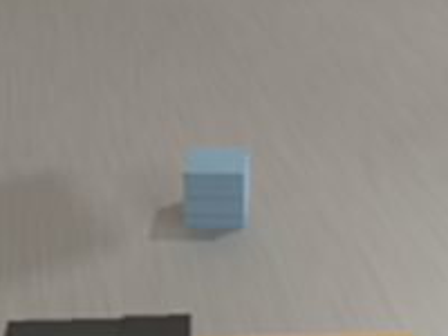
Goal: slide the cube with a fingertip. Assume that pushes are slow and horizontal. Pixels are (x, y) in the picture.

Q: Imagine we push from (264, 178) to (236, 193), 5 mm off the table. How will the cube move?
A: It slides, and turns clockwise by about 5° (seen from above).
